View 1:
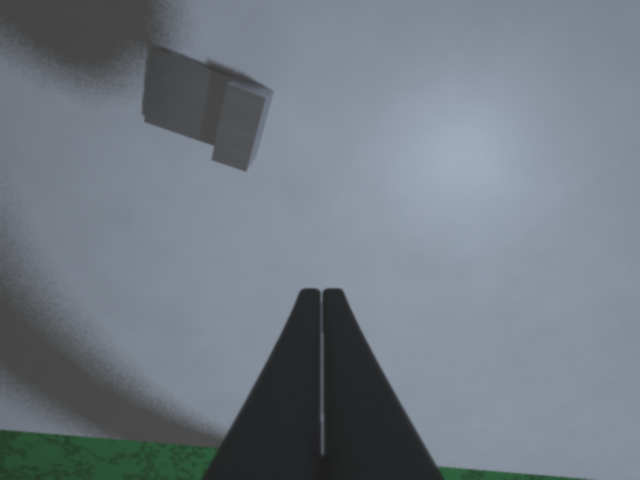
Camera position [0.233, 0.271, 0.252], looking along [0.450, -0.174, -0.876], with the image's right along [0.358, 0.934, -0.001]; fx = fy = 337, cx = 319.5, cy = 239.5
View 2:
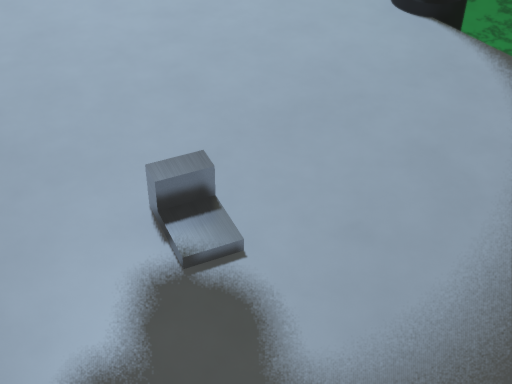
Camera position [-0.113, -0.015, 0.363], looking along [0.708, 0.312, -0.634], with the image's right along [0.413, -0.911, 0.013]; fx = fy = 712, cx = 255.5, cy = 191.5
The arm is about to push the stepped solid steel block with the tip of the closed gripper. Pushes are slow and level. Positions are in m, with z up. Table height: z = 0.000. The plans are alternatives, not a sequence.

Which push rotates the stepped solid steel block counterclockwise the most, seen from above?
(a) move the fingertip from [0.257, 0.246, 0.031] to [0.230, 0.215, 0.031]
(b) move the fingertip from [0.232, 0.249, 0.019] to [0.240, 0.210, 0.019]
(a)

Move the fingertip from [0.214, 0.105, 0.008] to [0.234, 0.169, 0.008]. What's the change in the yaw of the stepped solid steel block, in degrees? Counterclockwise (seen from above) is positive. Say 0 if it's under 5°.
0

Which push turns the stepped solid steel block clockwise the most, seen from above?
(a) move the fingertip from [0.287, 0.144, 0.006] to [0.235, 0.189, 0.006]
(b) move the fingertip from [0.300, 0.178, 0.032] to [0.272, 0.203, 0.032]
(a)

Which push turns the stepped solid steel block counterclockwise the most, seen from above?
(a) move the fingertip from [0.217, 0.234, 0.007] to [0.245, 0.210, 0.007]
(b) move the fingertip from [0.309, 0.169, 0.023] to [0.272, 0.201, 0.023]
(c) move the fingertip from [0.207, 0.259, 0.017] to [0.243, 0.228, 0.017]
(b)
